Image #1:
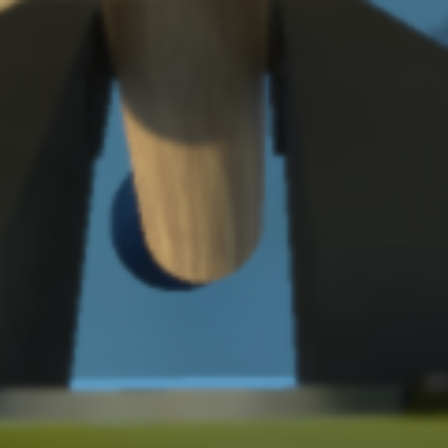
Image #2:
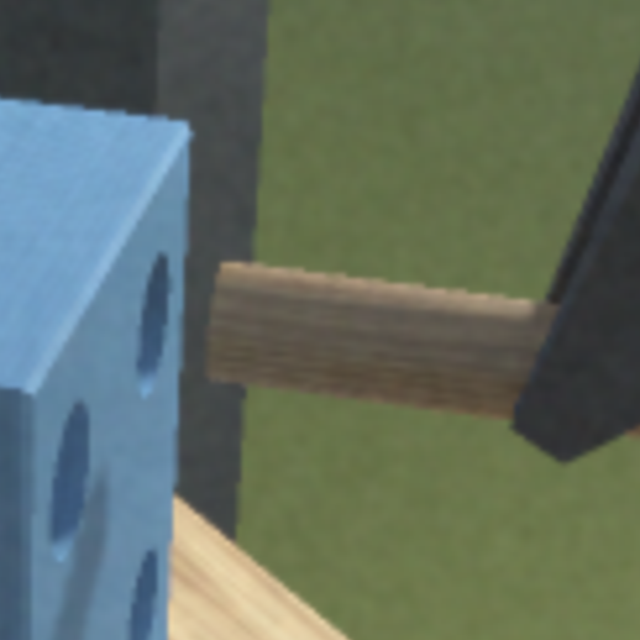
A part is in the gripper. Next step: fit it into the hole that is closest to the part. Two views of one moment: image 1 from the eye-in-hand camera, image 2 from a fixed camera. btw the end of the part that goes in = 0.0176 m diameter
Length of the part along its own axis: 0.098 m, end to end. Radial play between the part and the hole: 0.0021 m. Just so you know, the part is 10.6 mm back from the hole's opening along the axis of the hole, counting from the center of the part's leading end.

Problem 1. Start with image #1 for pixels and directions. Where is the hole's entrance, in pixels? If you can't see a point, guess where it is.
(178,217)
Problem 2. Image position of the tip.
(203,218)
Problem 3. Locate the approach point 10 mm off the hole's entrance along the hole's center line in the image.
(175,192)
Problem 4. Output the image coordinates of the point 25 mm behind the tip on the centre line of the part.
(198,146)
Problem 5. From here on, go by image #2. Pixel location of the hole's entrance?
(153,324)
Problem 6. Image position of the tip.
(218,320)
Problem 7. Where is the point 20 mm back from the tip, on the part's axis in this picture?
(352,338)
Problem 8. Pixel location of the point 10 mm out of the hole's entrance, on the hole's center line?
(218,333)
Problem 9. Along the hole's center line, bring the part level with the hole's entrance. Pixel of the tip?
(148,311)
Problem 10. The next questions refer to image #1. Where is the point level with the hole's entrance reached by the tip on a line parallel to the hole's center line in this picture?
(205,244)
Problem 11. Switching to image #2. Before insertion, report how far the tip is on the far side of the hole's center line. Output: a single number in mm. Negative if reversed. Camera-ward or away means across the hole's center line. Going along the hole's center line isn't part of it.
-5.5
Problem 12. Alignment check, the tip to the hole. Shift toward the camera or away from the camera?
Away
